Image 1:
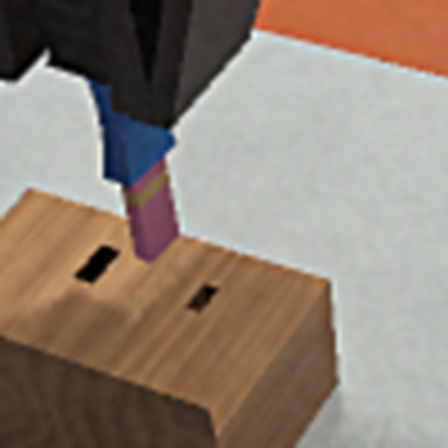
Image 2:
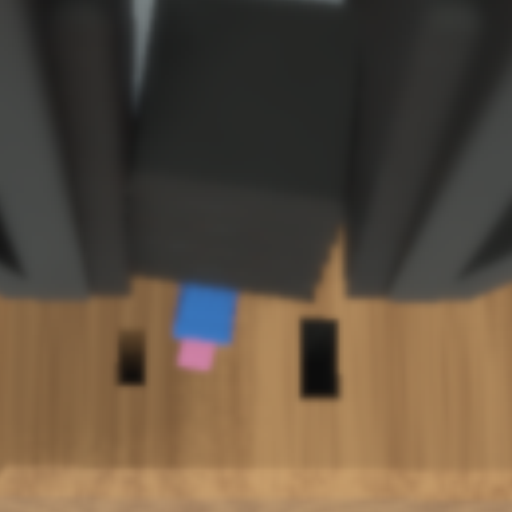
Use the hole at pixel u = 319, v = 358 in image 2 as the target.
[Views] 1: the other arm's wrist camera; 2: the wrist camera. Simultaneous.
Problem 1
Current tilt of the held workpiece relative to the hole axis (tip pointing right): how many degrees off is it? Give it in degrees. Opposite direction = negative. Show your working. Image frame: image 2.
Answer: Tip at (198, 332)
30 mm back along its center line: (238, 152)
If it were straight, that would be at (204, 153)
The difference has a component of 33.0 px right
At about 20.63 px/mm, that's 33.0 / 20.63 = 1.6 mm
Its upper end leans asin(1.6 / 30) = 3° that way, so its tip points left
Final answer: -3

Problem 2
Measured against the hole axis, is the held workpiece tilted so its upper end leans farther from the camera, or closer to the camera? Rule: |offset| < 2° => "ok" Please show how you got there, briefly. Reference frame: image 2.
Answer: If it were straight, the held workpiece would be seen about 17° from end-on
It's seen about 17° from end-on
Its upper end leans 17 - 17 = 0°
Final answer: ok

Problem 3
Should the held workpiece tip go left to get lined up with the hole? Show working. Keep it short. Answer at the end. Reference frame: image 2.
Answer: Tip at (198, 332), hole at (319, 358)
Gap along the axis ≈ 5.3 mm
Pushed straight in, it lands at (197, 355)
Its miss has a component of 120.6 px left
Scale that way ≈ 14.78 px/mm
Offset = 120.6 / 14.78 = 8.2 mm
Final answer: no

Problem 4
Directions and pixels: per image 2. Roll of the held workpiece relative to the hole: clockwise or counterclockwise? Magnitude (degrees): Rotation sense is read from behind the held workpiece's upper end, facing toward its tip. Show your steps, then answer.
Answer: Across its tip, its midline runs from (183, 330) to (213, 334)
Matched to the hole, that would run from (183, 332) to (213, 332)
So it's rolled about 8° clockwise
Final answer: clockwise, 8°
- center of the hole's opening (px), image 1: (97, 264)
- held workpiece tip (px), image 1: (158, 247)
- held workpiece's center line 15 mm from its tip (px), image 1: (134, 129)
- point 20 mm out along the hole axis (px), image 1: (73, 113)
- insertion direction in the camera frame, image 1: [0.10, 0.85, 0.51]
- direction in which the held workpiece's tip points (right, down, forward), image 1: [0.15, 0.86, 0.49]
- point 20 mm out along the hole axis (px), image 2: (346, 261)
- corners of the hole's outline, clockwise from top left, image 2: (298, 317), (338, 318), (340, 399), (300, 398)
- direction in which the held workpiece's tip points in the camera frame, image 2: [-0.05, 0.34, 0.94]
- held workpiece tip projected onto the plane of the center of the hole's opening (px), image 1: (163, 286)
